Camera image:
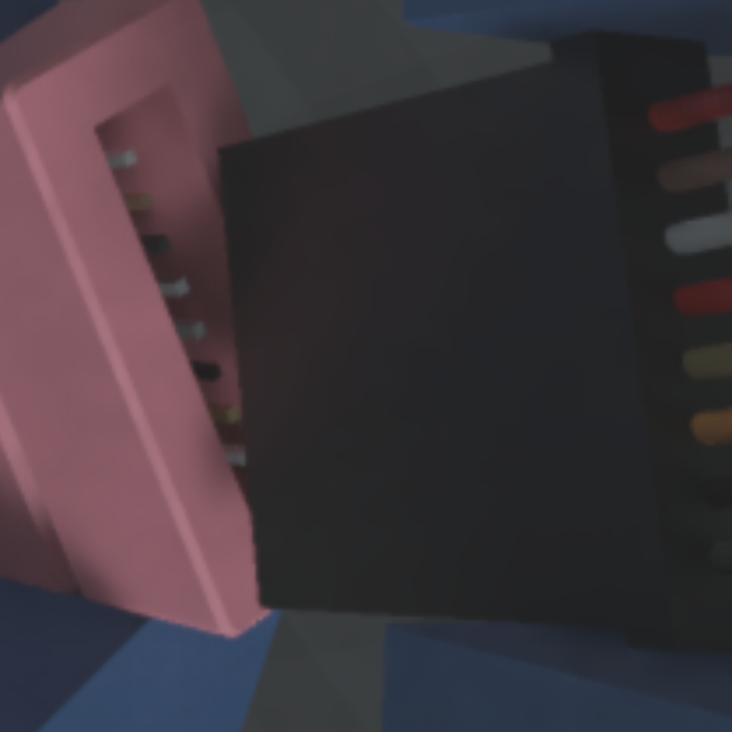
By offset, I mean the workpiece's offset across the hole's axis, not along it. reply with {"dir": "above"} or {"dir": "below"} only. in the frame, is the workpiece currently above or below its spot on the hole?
{"dir": "below"}
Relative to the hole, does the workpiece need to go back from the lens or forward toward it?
Forward toward the lens, 1.6 mm.
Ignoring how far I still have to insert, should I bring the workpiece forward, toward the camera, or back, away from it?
I should bring it forward.
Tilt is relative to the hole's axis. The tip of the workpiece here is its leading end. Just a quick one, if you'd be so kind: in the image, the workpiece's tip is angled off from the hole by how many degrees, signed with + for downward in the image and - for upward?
+8.9°
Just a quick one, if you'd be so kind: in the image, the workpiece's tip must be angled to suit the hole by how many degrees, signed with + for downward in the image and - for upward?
-8.9°
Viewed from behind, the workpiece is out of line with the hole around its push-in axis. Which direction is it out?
Clockwise
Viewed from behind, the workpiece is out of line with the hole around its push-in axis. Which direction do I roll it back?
Counterclockwise
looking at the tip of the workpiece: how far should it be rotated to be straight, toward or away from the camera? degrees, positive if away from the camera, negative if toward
-6.9°
